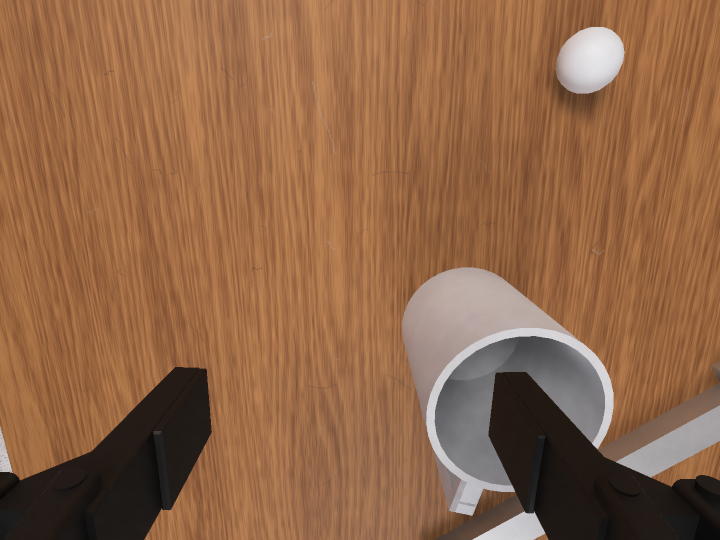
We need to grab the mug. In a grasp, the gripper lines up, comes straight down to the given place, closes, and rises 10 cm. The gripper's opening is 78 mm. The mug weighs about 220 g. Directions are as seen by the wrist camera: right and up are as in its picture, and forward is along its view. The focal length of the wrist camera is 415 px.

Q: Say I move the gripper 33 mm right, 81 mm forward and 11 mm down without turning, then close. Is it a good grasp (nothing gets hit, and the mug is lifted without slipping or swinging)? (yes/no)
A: yes
